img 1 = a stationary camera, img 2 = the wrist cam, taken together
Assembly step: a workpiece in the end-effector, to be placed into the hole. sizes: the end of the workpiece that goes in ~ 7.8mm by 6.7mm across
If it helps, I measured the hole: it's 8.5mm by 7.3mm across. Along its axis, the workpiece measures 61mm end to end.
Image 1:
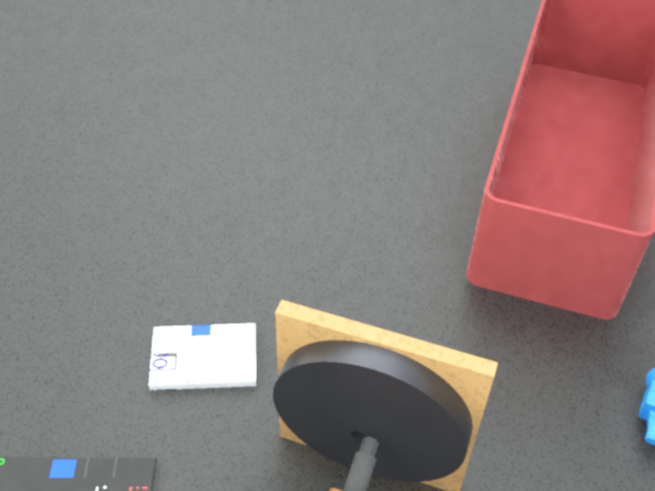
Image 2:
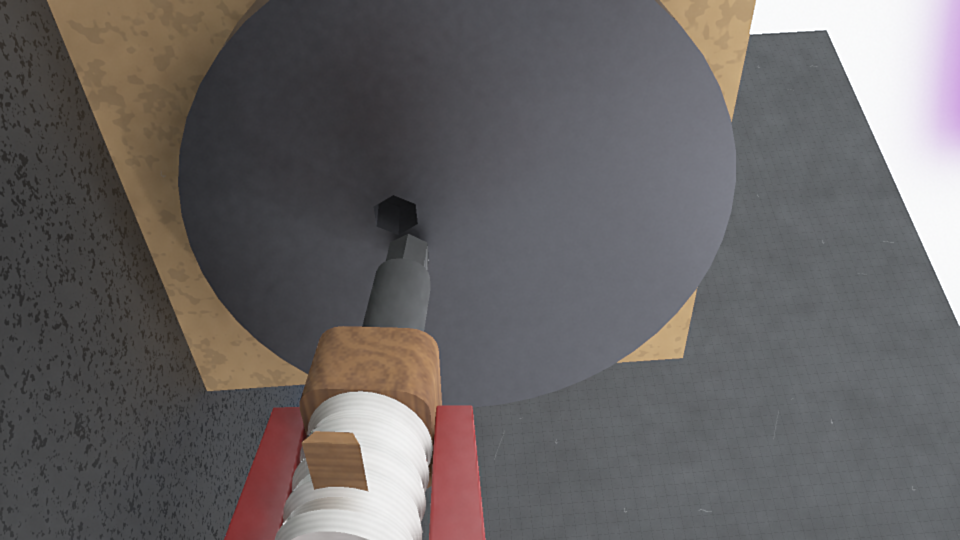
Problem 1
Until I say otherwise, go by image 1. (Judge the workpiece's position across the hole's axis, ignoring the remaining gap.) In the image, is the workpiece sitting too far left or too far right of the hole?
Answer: Right
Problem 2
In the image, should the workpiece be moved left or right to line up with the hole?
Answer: Left
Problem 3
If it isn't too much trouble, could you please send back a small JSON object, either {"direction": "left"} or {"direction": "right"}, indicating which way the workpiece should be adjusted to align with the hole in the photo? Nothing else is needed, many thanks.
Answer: {"direction": "left"}
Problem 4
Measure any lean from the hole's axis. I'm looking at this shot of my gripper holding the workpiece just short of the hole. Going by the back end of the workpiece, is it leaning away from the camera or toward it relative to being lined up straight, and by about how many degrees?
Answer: Away from the camera, 6.1°
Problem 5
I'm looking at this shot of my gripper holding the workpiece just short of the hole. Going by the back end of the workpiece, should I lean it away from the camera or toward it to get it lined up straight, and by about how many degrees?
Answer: Toward the camera, 6.1°
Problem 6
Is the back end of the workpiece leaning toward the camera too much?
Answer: No
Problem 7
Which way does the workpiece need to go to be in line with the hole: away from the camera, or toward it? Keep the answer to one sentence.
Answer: It needs to go away from the camera.
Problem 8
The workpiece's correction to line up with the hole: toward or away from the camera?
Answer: Away
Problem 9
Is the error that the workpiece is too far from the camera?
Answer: No
